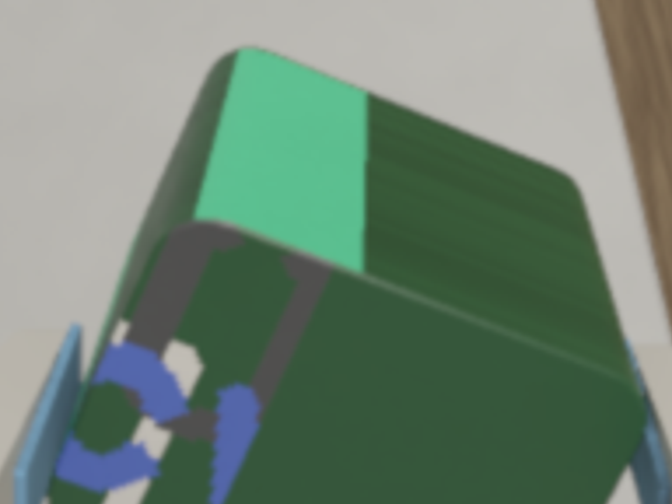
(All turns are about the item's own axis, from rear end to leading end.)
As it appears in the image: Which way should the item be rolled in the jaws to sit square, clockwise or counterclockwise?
counterclockwise
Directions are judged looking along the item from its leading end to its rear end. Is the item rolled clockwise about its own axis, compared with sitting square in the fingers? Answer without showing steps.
no
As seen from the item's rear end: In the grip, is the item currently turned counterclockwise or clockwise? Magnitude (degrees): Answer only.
clockwise, 22°
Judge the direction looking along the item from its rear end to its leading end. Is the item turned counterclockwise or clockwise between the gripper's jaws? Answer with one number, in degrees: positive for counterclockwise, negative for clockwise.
-22
